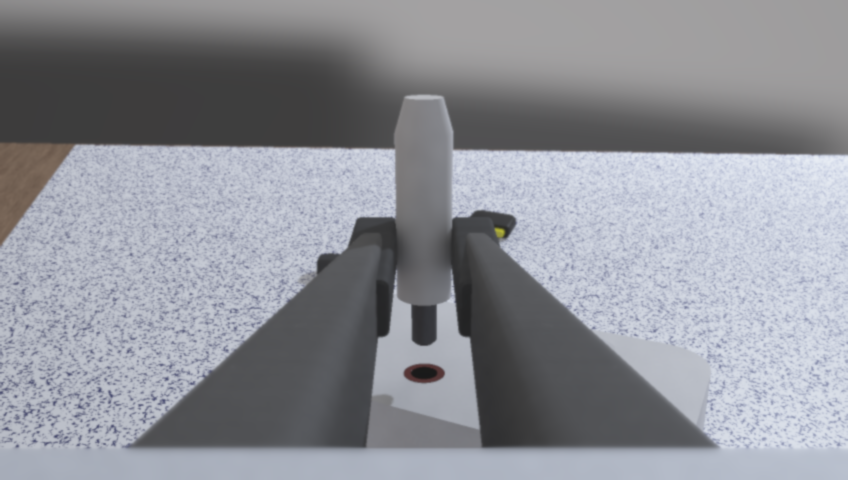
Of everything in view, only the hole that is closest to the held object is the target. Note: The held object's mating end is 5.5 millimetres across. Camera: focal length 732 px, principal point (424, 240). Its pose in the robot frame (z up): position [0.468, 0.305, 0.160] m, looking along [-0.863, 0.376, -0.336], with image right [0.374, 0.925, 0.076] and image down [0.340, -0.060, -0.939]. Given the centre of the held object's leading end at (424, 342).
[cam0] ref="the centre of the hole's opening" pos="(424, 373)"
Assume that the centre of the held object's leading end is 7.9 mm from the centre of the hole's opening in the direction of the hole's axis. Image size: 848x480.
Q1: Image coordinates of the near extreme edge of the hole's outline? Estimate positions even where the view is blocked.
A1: (424, 379)

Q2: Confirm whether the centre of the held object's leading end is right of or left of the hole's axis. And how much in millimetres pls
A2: 0.0 mm

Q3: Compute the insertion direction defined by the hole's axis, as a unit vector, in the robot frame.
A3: [0.06, 0.06, -1.00]

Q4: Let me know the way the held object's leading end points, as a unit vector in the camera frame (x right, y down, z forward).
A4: [0.00, 0.95, 0.30]

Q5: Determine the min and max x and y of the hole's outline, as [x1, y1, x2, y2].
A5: [410, 366, 437, 379]

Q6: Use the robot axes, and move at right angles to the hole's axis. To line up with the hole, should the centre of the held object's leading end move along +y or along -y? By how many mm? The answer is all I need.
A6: 0.3 mm +y

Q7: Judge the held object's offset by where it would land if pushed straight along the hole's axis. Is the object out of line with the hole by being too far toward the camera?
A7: Yes

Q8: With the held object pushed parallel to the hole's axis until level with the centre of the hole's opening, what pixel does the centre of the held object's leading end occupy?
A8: (424, 375)

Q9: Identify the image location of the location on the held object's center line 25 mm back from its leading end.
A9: (424, 231)

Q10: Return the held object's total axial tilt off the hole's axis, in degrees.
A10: 0
